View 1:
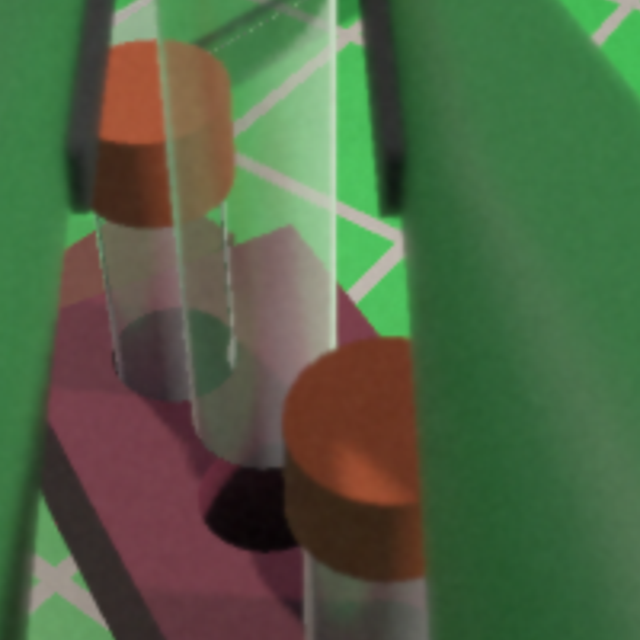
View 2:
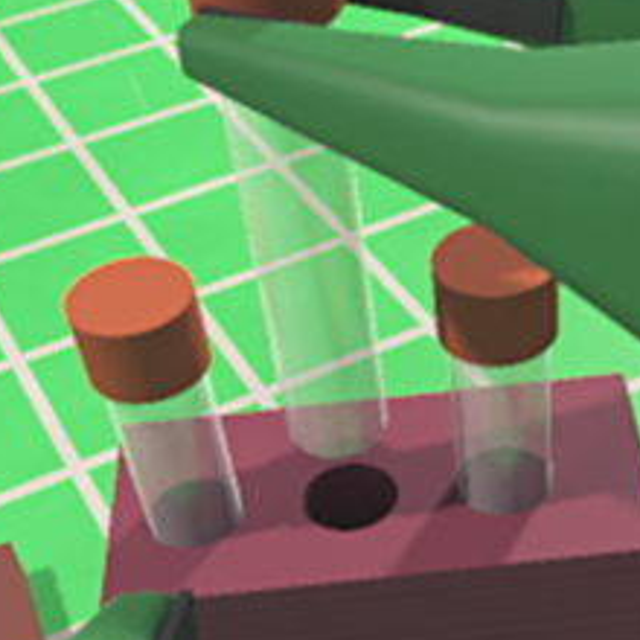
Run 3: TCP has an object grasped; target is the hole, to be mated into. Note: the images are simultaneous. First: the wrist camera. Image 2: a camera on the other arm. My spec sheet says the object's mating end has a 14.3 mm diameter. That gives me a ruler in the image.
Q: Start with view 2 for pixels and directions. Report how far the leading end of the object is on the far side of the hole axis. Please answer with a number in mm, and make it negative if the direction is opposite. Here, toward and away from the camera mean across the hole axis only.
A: +0.1
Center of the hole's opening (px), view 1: [267, 496]
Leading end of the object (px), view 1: [263, 418]
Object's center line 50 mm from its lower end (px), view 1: [246, 25]
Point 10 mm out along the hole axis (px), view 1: [264, 442]
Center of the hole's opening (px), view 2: [350, 496]
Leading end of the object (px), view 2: [338, 428]
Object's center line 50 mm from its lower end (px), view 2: [285, 108]
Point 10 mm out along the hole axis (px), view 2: [342, 449]
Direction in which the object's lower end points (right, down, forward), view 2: [0.06, 0.66, 0.75]
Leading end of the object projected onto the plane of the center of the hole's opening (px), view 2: [350, 496]
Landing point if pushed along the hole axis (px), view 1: [268, 496]
